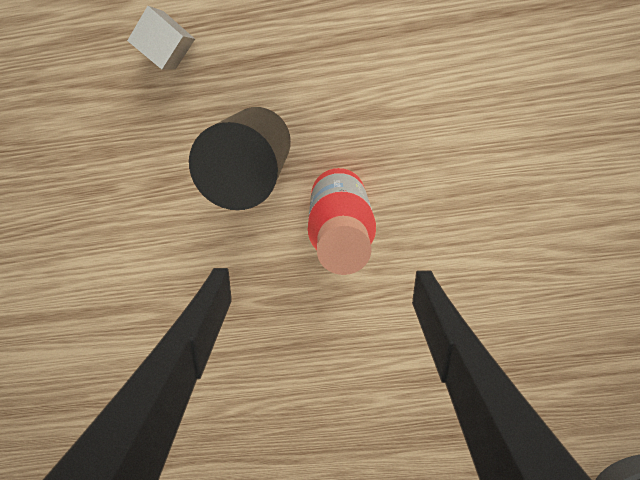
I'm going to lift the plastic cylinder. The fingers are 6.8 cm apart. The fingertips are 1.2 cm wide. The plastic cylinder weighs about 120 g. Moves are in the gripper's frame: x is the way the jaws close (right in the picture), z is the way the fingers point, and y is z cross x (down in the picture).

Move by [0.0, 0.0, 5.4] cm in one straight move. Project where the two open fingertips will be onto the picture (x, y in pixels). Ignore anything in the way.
[254, 228] and [390, 230]

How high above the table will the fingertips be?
9.5 cm

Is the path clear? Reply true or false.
true

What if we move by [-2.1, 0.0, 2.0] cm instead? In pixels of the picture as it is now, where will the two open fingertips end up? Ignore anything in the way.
[191, 259] and [353, 261]

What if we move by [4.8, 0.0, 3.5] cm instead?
[353, 246] and [503, 248]
